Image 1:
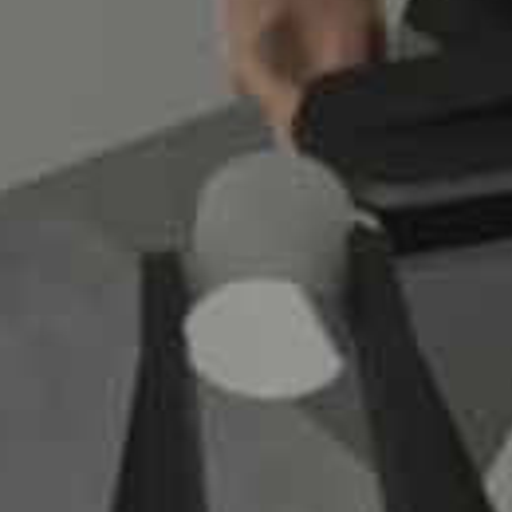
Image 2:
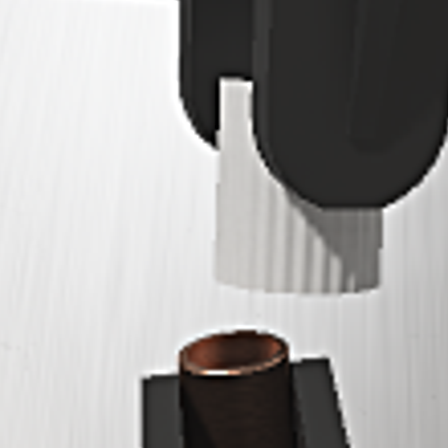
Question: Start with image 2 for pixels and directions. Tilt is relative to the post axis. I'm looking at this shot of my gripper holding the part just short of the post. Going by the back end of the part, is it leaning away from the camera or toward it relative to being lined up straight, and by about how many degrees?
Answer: Away from the camera, 11°

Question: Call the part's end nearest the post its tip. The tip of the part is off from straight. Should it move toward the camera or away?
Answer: away

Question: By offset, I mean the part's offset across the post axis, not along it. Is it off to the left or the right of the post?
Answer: right

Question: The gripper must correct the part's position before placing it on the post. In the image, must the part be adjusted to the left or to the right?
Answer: To the left

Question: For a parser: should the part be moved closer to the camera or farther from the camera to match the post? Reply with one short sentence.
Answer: It should be moved closer to the camera.

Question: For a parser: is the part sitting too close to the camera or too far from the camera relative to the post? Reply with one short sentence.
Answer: It is too far from the camera.

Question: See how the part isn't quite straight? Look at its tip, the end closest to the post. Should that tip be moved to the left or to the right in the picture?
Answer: Right

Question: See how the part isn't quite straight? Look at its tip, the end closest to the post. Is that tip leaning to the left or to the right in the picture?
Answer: Left

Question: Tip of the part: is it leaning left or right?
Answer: Left.
